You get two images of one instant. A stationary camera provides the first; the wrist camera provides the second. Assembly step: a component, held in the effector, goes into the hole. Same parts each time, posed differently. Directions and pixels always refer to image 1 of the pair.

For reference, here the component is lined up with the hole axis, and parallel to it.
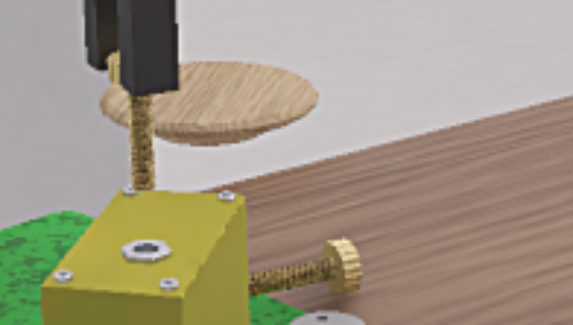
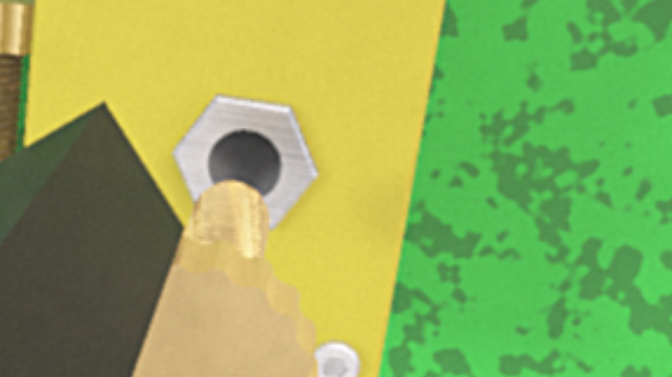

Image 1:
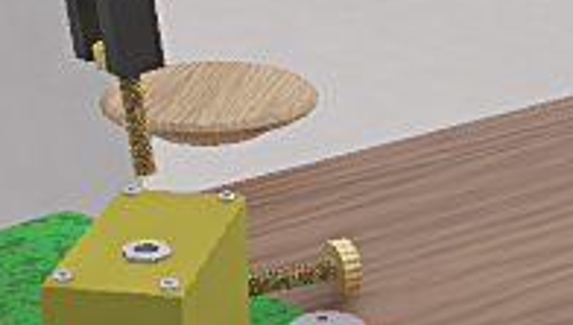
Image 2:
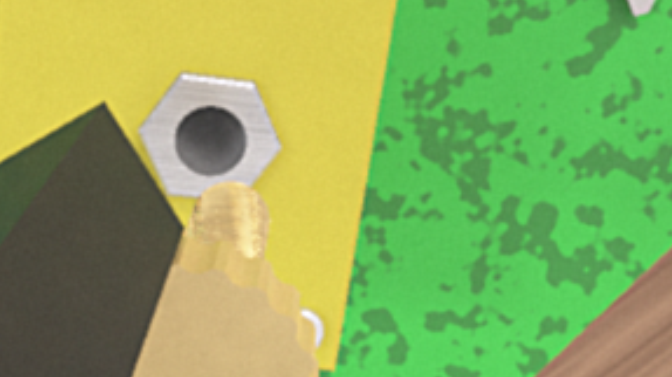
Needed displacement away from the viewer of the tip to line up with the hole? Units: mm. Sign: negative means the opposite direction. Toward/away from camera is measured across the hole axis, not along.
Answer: 1
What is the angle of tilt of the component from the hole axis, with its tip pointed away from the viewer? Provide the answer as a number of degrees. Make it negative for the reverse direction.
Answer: -3
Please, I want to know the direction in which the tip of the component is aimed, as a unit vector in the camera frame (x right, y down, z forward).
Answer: [0.16, 0.98, 0.15]

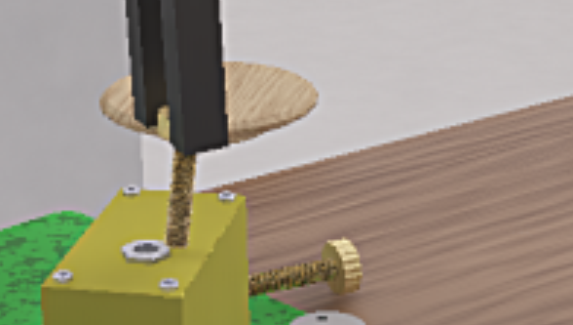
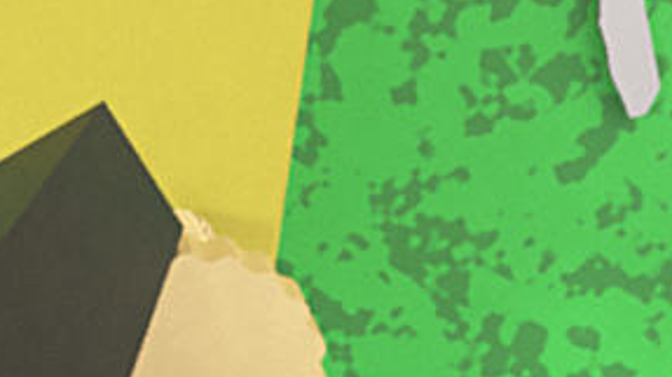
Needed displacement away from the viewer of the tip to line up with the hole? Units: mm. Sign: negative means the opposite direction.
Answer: 0
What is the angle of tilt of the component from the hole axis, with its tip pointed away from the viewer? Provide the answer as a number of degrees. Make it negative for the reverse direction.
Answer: -3
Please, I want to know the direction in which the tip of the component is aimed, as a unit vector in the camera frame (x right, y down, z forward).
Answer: [-0.10, 0.98, 0.15]
